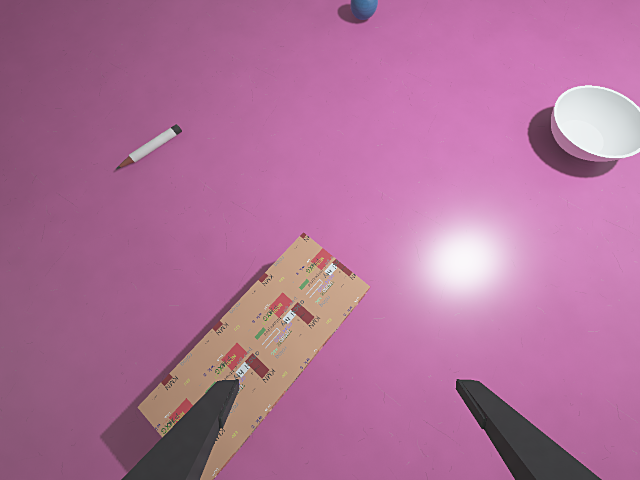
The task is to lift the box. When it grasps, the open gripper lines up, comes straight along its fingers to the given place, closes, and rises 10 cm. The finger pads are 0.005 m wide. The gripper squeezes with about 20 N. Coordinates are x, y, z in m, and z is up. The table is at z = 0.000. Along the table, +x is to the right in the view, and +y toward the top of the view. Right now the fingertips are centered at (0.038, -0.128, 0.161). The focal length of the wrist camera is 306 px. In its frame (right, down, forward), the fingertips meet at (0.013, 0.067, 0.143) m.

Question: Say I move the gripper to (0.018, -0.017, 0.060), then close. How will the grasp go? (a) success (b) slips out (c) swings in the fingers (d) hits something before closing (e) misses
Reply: e

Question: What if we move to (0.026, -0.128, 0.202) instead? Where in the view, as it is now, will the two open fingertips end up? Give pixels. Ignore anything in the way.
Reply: (171, 395) and (466, 395)

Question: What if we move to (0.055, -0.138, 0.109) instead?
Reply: (287, 392) and (451, 392)
